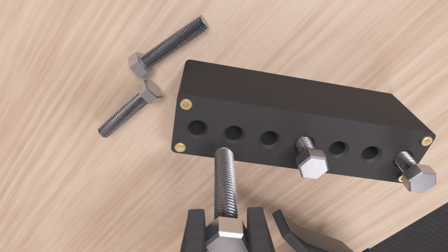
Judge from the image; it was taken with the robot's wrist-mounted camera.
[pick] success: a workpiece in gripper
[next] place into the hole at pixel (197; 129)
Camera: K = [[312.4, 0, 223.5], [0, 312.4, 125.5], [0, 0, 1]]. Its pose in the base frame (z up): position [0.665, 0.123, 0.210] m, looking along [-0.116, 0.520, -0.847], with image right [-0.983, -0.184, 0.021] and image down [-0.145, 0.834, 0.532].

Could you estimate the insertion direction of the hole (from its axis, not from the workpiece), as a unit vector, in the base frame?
[0.00, 0.00, -1.00]

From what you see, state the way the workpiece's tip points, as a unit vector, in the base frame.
[0.00, 0.00, -1.00]

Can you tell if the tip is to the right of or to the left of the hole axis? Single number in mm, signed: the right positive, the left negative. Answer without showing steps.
+15.3

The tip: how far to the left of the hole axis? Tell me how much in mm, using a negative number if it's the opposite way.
-15.3

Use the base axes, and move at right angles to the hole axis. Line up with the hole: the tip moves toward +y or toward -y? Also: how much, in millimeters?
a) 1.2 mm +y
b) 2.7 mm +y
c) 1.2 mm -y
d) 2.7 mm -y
b

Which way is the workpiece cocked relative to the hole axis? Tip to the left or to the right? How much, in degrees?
0°

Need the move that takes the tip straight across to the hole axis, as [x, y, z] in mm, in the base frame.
[15.1, 2.7, 0.0]
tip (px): (223,154)
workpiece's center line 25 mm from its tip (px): (225,187)
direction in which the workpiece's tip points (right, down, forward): [-0.02, -0.53, 0.85]
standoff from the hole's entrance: 24.6 mm
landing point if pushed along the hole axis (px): (223,129)
